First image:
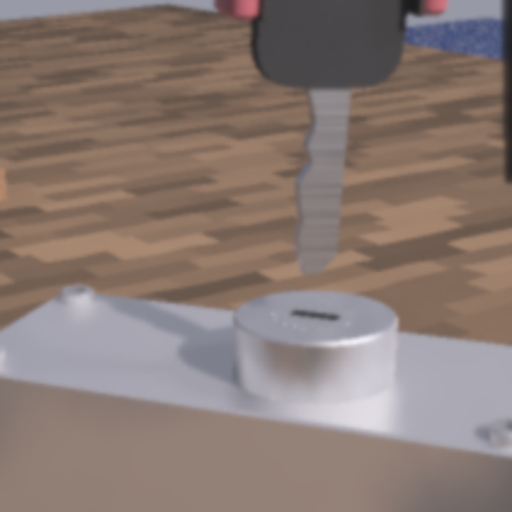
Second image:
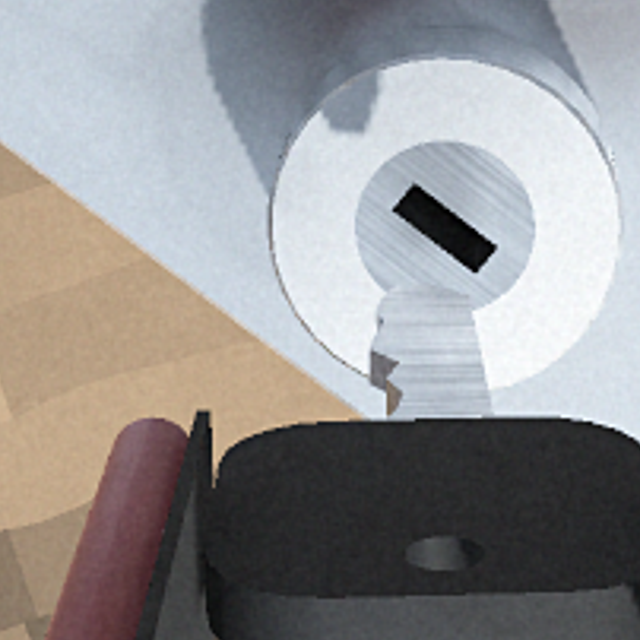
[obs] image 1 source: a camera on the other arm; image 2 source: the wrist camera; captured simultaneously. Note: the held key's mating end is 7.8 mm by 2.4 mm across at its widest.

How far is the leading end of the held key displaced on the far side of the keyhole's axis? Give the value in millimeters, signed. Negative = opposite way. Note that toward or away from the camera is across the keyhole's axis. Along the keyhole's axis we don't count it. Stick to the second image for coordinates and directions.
2.9
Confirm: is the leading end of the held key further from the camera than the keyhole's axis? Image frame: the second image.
Yes
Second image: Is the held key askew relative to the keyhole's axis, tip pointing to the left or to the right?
Left
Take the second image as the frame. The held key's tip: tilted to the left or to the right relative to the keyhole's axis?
Left
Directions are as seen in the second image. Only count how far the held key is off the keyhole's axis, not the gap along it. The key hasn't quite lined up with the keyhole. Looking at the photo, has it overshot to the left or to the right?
It has overshot to the left.
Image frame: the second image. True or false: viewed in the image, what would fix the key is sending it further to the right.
True
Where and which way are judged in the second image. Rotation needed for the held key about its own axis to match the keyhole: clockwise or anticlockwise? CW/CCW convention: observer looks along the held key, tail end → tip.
Clockwise
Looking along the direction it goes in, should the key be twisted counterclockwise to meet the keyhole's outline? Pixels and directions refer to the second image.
No.
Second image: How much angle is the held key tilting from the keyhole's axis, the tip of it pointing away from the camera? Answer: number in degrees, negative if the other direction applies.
2.9
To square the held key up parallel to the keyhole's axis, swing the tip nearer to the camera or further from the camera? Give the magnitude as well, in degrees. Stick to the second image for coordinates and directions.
Nearer, 2.9 degrees
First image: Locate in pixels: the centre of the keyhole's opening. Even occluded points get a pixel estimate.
(315, 315)
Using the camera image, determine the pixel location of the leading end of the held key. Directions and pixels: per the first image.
(309, 272)
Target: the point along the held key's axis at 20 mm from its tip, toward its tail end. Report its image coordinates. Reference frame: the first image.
(319, 148)
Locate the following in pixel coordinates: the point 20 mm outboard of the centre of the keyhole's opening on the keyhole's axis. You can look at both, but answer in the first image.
(318, 197)
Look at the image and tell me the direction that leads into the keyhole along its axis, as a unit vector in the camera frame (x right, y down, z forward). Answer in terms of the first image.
[0.02, 0.91, 0.41]
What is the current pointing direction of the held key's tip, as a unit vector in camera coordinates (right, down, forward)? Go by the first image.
[-0.03, 0.93, 0.36]
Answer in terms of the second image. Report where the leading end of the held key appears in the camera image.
(413, 300)
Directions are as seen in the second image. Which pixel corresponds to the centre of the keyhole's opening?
(445, 228)
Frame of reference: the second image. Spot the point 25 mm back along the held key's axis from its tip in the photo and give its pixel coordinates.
(427, 420)
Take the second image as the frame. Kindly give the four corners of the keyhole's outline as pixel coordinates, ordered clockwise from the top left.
(414, 182), (498, 247), (475, 274), (391, 210)
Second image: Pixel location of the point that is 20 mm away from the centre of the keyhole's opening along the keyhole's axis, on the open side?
(438, 318)
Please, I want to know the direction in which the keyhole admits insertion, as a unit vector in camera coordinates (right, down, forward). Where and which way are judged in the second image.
[0.04, -0.16, 0.99]
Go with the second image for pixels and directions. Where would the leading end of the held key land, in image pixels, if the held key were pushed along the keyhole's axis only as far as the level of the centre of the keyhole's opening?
(417, 263)
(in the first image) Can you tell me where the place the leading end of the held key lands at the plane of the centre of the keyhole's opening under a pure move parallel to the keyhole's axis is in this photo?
(308, 321)
